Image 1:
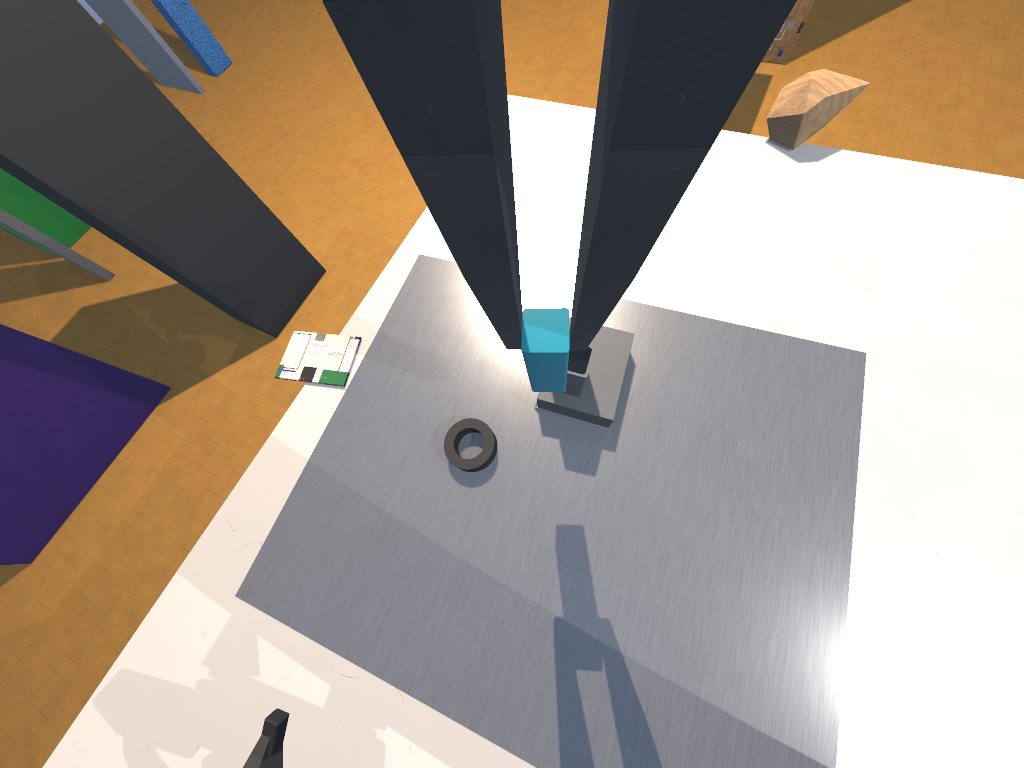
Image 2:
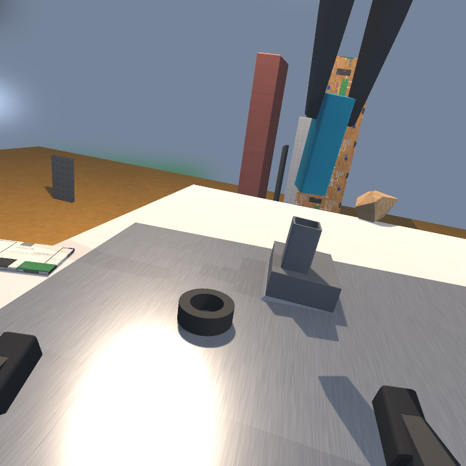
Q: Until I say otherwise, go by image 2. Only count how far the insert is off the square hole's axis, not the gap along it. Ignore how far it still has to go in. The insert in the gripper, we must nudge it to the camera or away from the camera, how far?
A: Away from the camera, 29.4 mm.
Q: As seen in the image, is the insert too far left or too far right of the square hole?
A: Too far left
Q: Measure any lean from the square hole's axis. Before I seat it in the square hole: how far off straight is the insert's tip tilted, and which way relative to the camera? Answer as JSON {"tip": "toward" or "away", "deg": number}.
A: {"tip": "away", "deg": 6}
